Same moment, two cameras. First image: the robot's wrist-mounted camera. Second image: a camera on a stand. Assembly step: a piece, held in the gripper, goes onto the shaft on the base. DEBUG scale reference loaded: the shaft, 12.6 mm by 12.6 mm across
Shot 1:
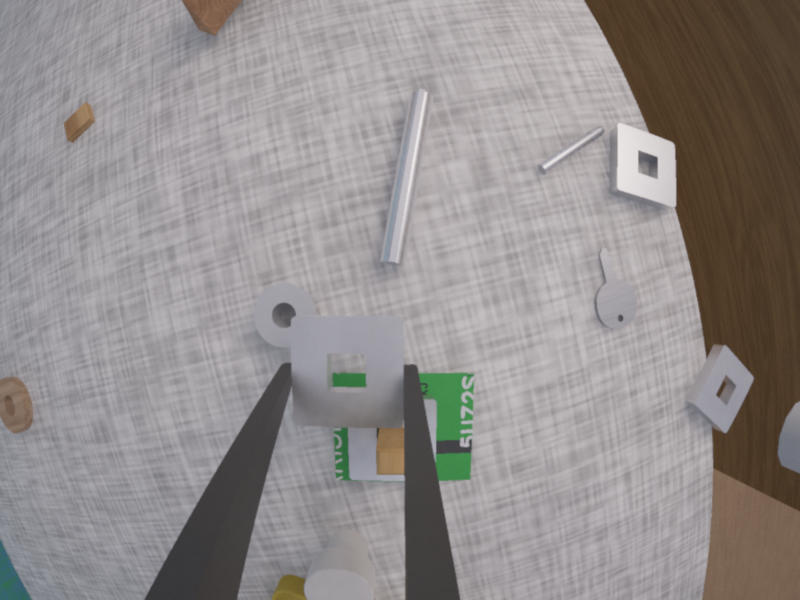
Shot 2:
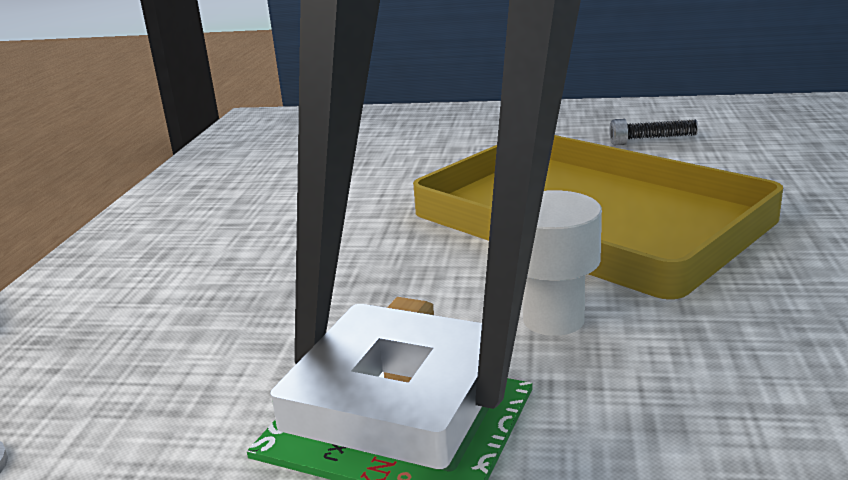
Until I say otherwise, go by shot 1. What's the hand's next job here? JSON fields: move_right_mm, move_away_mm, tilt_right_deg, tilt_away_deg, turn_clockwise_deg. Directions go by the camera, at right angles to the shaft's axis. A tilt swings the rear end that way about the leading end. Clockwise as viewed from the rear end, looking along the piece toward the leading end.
{"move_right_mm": 26.6, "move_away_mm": 35.6, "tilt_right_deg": 0, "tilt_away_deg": 0, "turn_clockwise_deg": 0}
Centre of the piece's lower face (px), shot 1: (349, 369)
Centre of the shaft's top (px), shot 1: (390, 463)
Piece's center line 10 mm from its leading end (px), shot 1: (346, 373)
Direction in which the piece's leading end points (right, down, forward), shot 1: [0.00, 0.02, 1.00]
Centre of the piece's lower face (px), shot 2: (396, 394)
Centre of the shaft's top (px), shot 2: (405, 306)
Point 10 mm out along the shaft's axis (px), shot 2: (402, 276)
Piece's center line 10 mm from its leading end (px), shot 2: (393, 360)
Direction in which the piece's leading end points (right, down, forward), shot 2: [0.07, 0.91, 0.42]
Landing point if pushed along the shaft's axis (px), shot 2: (396, 397)
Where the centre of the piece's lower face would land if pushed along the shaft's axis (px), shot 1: (350, 368)

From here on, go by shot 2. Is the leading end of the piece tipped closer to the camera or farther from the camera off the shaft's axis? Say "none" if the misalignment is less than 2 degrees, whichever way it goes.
none

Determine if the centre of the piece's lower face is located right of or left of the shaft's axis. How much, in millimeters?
4.6 mm left

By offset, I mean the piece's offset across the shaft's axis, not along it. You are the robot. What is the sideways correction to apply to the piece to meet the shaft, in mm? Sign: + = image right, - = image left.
+4.6 mm
